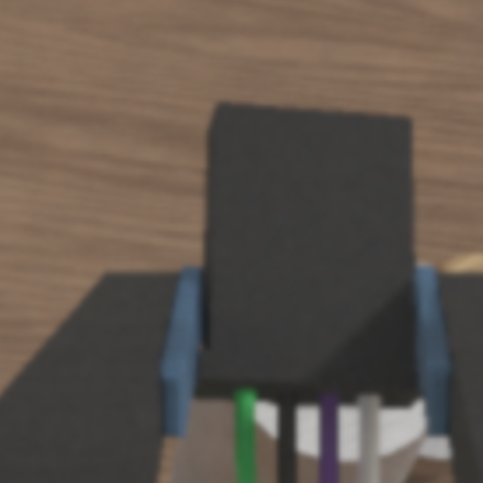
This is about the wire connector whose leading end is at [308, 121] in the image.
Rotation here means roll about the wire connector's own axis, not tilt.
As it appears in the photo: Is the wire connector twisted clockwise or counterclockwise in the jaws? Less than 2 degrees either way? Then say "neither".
clockwise
